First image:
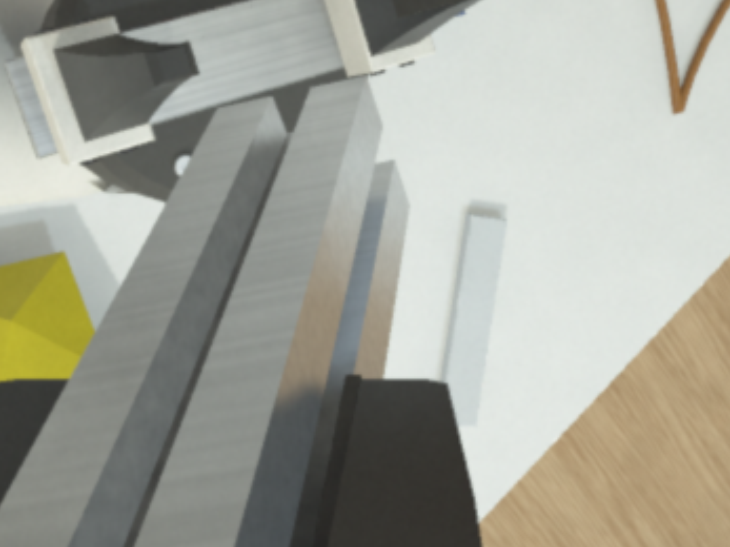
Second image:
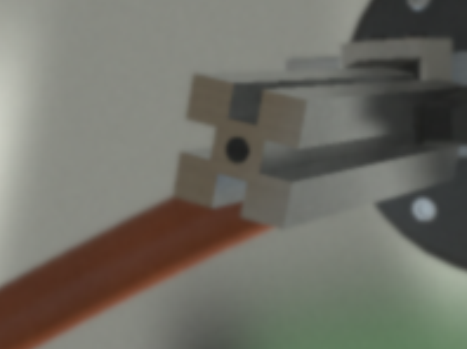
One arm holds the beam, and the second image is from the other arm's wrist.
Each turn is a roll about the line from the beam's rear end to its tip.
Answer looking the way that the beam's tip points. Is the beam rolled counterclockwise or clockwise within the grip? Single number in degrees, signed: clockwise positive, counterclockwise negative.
-14
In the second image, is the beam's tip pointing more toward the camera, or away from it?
toward
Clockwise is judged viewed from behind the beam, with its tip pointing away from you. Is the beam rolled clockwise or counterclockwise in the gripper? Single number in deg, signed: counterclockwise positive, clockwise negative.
14
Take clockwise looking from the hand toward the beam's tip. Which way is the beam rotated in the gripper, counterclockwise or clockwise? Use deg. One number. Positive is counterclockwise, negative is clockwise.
14
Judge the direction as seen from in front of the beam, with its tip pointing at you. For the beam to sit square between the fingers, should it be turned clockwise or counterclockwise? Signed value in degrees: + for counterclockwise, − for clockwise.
14
